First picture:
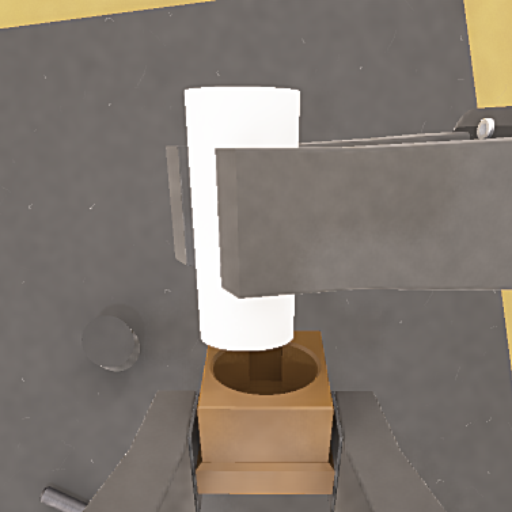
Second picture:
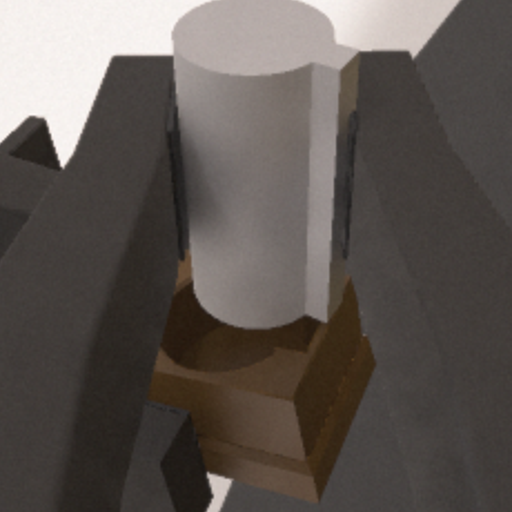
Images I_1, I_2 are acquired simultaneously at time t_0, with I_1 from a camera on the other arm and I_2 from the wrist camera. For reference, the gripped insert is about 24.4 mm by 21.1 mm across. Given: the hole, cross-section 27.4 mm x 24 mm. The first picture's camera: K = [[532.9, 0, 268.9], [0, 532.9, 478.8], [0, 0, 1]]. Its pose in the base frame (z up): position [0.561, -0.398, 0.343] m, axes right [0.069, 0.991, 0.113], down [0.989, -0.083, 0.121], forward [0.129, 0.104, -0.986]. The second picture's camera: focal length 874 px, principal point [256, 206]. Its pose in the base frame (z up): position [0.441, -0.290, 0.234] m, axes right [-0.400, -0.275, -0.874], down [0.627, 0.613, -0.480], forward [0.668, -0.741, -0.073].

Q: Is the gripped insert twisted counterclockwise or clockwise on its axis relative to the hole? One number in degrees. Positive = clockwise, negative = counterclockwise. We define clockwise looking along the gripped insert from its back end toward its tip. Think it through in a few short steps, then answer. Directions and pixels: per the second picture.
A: Across its tip, its midline runs from [196, 254] to [325, 307]
Matched to the hole, that would run from [191, 260] to [329, 300]
So it's rolled about 8° clockwise
So: 8

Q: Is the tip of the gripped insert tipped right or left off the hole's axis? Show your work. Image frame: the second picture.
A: Tip at [258, 279]
30 mm back along its center line: [255, 128]
If it were straight, that would be at [223, 123]
The difference has a component of 29.4 px right
At about 7.08 px/mm, that's 29.4 / 7.08 = 4.2 mm
Its back end leans asin(4.2 / 30) = 8° that way, so its tip points left
So: left

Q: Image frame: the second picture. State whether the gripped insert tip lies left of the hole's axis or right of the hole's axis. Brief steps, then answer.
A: Tip at [258, 279], hole at [227, 314]
Gap along the axis ≈ 4.8 mm
Pushed straight in, it lands at [263, 301]
Its miss has a component of 38.1 px right
Scale that way ≈ 6.06 px/mm
Offset = 38.1 / 6.06 = 6.3 mm
So: right

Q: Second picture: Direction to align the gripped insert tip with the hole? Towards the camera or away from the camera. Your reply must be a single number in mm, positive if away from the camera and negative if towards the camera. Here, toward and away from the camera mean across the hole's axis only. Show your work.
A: The second picture: tip at [258, 279], hole at [227, 314]
The first picture: tip at [247, 335], hole at [265, 364]
Let g be the gap along the axis, d the offset away from the second picture's camera, and s the offset to the right in the second picture
s ≈ 6.3 mm
In the second picture it looks 4.0 mm out along the axis: 0.74 g + 0.68 d - 0.02 s = 4.0
In the first picture it looks 6.5 mm out along the axis: 0.87 g - 0.27 d + 0.41 s = 6.5
Solving: g = 4.8 mm, d = 0.9 mm
So: -0.9

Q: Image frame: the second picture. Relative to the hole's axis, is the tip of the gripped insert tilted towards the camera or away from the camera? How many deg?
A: away, 5 deg

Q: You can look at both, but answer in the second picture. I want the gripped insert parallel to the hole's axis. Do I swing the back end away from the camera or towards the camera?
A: away
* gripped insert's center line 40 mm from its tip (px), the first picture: [243, 125]
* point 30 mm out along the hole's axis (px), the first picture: [266, 224]
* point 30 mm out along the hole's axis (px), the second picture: [188, 165]
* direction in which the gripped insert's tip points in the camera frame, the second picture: [0.02, 0.76, 0.65]
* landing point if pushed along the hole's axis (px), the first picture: [247, 354]
